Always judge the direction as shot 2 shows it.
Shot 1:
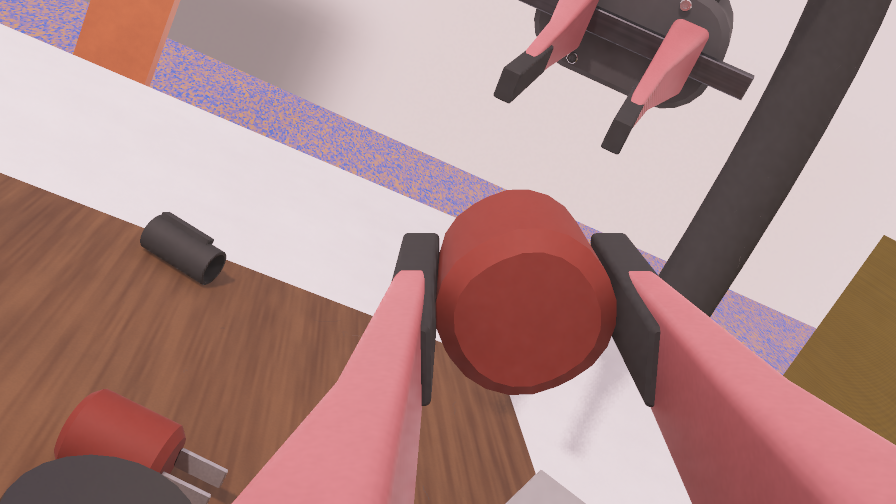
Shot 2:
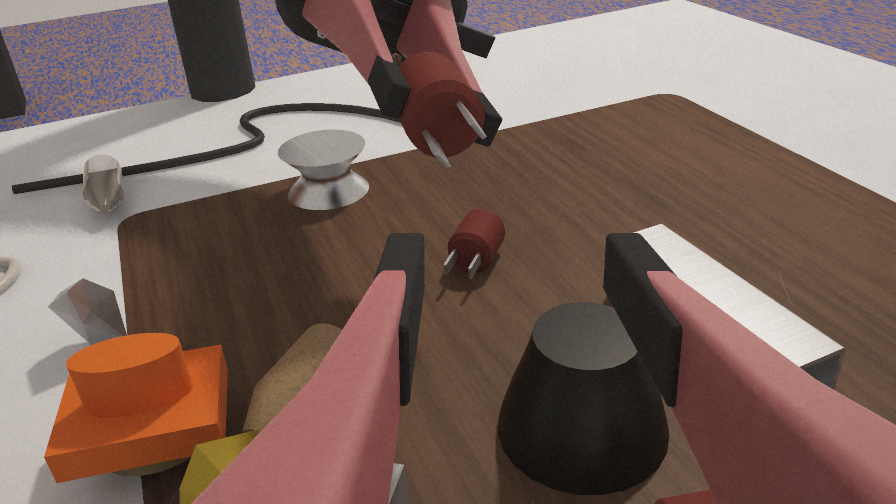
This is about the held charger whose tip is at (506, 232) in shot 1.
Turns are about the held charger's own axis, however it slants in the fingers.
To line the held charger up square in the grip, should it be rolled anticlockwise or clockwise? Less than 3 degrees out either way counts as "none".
Anticlockwise
